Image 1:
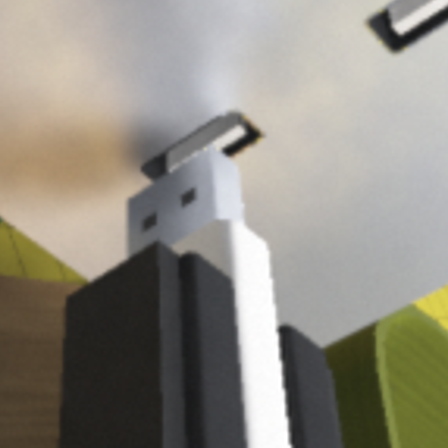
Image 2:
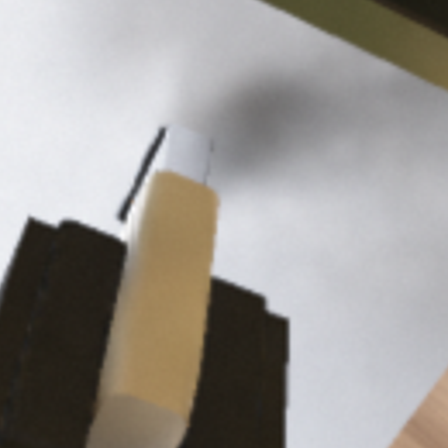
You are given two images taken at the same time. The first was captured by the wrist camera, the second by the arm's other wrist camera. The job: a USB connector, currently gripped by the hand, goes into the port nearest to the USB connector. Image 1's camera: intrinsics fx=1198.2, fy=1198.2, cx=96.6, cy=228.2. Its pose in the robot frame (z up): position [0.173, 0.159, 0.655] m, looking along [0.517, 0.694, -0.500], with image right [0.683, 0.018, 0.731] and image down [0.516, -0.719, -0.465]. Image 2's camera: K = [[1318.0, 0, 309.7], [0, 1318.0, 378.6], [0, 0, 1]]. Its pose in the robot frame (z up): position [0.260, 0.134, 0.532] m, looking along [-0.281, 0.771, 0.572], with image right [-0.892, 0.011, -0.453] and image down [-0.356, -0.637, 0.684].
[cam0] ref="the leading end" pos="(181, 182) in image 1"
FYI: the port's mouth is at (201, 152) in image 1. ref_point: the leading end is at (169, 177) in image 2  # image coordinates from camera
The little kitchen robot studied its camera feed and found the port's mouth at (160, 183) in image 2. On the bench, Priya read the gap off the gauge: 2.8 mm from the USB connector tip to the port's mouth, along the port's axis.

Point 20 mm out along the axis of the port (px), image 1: (210, 296)
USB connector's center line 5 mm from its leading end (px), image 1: (183, 216)
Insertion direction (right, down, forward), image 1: [0.02, -0.72, 0.69]
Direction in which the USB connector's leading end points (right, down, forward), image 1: [0.02, -0.72, 0.69]
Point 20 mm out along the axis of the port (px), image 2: (139, 296)
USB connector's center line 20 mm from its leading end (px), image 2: (148, 292)
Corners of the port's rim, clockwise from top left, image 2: (161, 126), (206, 146), (159, 237), (115, 219)
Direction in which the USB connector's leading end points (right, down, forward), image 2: [0.01, -0.64, 0.77]
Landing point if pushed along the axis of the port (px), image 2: (172, 163)
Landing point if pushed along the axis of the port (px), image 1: (180, 164)

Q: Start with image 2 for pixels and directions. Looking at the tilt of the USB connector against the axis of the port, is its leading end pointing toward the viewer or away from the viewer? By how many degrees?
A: 0°

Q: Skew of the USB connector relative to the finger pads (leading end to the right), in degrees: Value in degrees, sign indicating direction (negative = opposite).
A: 0

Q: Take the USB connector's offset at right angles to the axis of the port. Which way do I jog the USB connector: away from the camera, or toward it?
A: away

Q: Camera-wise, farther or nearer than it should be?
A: Nearer

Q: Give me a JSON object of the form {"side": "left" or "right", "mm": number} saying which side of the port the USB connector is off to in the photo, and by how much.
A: {"side": "right", "mm": 0.8}

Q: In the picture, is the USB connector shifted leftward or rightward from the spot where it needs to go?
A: It's shifted rightward.

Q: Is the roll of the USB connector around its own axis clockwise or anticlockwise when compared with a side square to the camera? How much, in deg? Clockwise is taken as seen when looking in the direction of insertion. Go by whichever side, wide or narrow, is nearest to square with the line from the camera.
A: 13° clockwise
